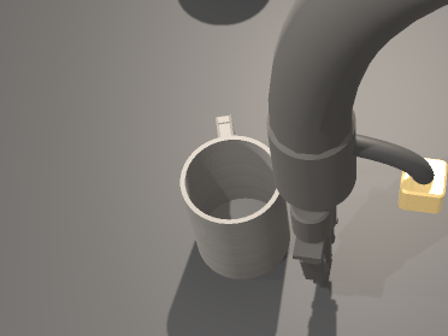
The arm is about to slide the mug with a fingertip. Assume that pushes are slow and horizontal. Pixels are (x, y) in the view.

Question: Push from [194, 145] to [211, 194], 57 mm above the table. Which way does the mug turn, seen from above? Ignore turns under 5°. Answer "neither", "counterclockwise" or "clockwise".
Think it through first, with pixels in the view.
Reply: In the view, it goes mostly down.
The center of mass is at [237, 206]. Projected to the push's height, it's at [235, 195].
The push's line passes left of the center of mass.
Pushing down, left of the center of mass, turns it counterclockwise.
Answer: counterclockwise
